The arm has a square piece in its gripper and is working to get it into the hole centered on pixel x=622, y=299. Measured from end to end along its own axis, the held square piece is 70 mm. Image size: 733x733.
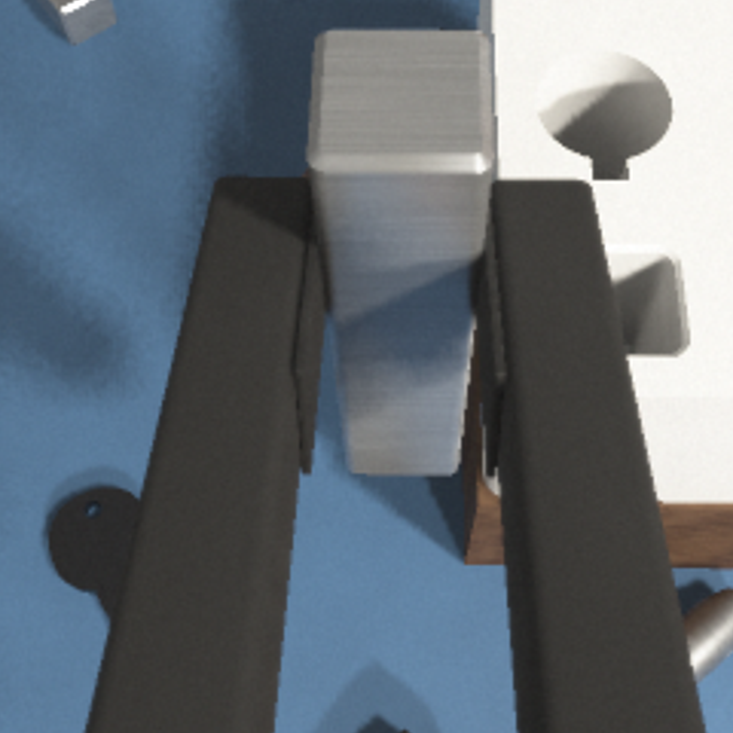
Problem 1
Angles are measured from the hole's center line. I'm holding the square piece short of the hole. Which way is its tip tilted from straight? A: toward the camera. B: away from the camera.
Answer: A

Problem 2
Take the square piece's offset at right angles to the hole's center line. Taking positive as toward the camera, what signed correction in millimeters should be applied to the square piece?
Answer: -29 mm

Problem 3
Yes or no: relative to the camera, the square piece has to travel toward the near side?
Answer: No

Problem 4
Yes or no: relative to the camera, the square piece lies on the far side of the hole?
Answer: No

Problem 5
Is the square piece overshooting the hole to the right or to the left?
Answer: left
